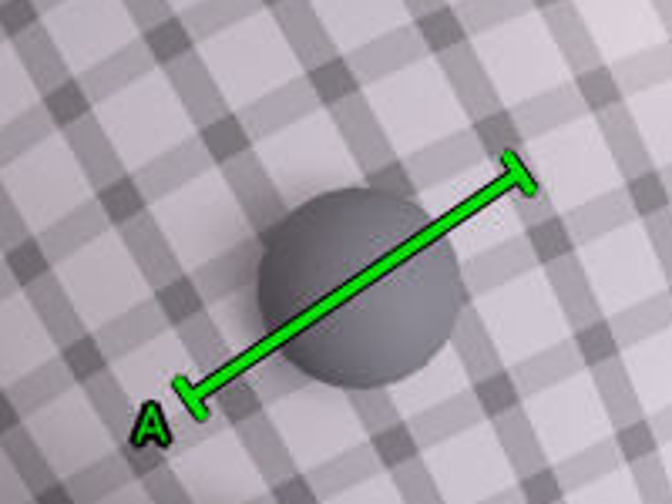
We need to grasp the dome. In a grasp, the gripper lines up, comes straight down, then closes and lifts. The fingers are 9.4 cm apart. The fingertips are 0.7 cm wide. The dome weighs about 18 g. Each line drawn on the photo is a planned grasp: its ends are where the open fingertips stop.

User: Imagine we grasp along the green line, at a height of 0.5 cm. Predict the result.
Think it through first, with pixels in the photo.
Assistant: Open fingertips: (190, 398) and (519, 173)
Way in: clear.
The fingers overlap it by 1.9 cm from their tips.
Width at the pads: 4.6 cm
Once gripped, the pads press on it about 15° from head-on.
Weight: about 18 g
Center of mass: (360, 291), 0.2 cm horizontally from the middle of where it's gripped
The pads can hold that.
Answer: It's held firmly, and lifts cleanly.
